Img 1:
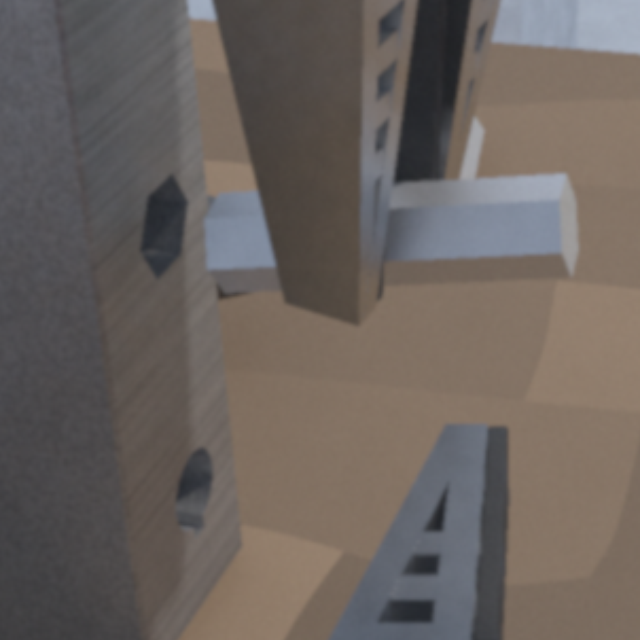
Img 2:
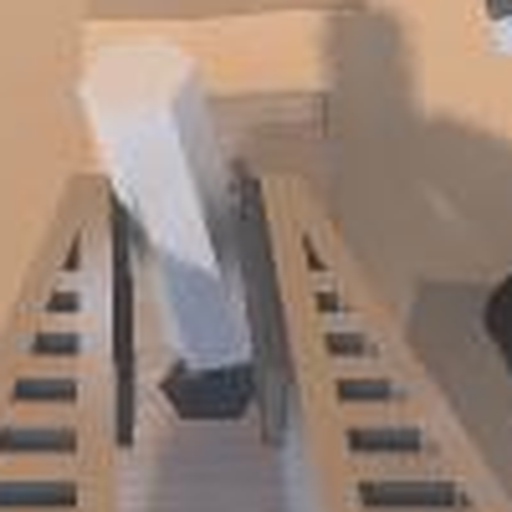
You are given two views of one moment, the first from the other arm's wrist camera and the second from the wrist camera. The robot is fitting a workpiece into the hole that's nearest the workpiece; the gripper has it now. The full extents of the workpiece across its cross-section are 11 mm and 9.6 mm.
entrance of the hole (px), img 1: [164, 226]
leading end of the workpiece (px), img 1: [222, 243]
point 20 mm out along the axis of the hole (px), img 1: [333, 250]
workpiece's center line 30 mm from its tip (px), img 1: [488, 229]
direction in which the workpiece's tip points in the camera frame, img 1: [-0.98, 0.05, 0.18]
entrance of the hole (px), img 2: [212, 383]
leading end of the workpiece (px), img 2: [216, 331]
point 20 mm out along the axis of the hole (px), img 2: [199, 245]
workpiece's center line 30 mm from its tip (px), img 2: [157, 139]
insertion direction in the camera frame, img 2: [0.10, 0.83, 0.55]
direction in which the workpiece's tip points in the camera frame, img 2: [0.24, 0.73, 0.64]
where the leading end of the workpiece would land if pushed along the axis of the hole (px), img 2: [220, 379]
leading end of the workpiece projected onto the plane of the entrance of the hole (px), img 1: [161, 234]
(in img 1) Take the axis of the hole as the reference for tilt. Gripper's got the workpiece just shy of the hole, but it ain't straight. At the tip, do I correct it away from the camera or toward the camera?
Away
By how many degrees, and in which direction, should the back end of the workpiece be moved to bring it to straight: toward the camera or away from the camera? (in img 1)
2°, toward the camera
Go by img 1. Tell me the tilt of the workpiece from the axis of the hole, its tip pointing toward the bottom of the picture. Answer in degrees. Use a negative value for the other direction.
10
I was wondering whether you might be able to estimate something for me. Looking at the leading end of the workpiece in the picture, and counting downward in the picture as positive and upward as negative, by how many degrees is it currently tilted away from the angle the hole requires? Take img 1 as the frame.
+10°
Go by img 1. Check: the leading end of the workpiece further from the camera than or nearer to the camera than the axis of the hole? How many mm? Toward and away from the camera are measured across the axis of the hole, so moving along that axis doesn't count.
nearer, 0.5 mm
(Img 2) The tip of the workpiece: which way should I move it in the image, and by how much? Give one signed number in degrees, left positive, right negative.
8°
